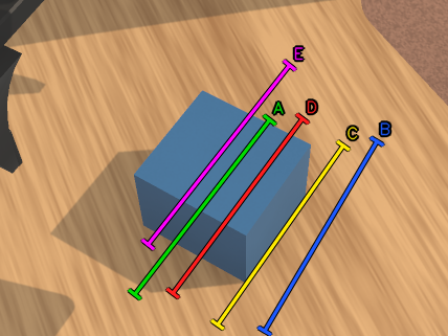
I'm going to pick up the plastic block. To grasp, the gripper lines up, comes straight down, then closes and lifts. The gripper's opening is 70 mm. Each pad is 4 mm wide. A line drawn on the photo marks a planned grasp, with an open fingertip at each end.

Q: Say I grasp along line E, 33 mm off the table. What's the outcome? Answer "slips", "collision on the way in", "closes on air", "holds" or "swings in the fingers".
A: closes on air
